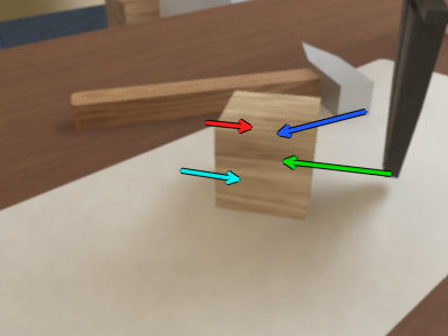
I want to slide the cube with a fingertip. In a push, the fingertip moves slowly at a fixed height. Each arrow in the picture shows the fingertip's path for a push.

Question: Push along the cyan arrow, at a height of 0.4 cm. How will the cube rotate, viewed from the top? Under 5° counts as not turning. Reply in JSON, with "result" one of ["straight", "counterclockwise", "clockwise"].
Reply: {"result": "straight"}

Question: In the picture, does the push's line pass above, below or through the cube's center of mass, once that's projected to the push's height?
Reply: Through it

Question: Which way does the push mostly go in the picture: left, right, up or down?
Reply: right

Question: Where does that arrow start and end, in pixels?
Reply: From (182, 170) to (237, 179)
